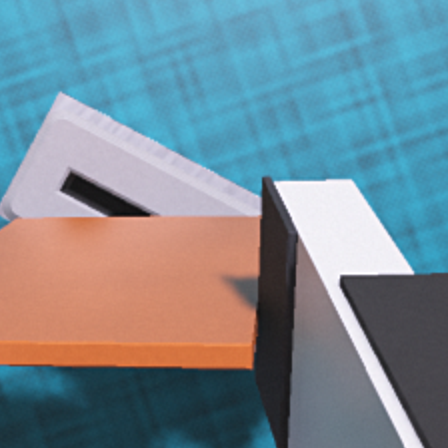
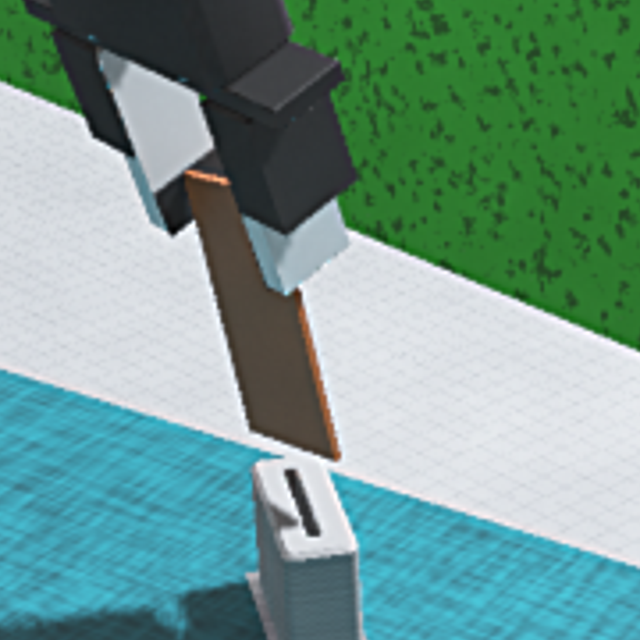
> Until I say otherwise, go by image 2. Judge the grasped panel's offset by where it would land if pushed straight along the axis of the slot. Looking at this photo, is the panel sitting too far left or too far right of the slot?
It's sitting too far left.
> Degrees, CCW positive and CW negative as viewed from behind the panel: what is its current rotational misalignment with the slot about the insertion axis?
29°
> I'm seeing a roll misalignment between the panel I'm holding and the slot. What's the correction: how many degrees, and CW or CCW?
29° CW
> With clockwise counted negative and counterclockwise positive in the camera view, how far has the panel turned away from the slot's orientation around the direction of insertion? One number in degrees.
+29°
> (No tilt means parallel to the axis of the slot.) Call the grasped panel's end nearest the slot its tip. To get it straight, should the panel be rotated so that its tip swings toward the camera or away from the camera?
Away from the camera
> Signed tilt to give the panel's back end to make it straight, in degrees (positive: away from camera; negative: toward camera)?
-2°
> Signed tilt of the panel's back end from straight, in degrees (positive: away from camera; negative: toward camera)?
+2°
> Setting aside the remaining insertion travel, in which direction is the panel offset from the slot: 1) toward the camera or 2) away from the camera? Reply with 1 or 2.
2
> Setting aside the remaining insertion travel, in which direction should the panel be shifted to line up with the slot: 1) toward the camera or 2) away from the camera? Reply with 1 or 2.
1
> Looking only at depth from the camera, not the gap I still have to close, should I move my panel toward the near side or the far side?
Toward the near side.
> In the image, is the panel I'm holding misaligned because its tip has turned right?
Yes
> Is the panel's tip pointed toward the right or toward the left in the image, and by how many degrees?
Toward the right, 9°
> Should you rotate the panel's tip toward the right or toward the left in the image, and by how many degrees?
Toward the left, 9°
